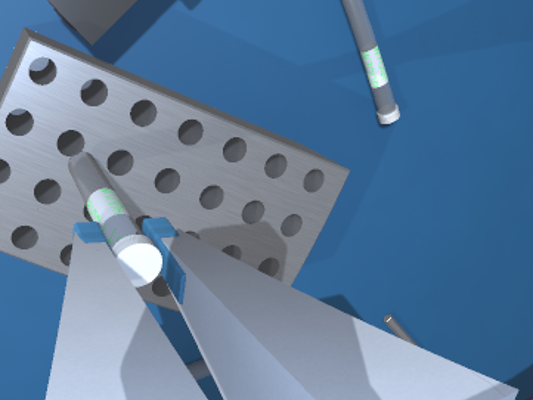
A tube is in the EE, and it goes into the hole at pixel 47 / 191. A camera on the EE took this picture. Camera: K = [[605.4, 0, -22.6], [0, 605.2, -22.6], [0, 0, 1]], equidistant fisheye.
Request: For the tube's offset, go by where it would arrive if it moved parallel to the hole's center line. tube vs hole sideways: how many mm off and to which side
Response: 18 mm, right
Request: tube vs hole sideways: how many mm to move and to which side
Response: 18 mm, left
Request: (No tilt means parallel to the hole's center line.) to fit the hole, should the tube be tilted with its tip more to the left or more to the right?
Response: right
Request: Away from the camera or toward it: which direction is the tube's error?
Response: Toward the camera.
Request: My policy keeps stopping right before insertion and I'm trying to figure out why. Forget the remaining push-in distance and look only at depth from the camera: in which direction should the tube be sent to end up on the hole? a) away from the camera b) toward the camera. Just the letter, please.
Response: a
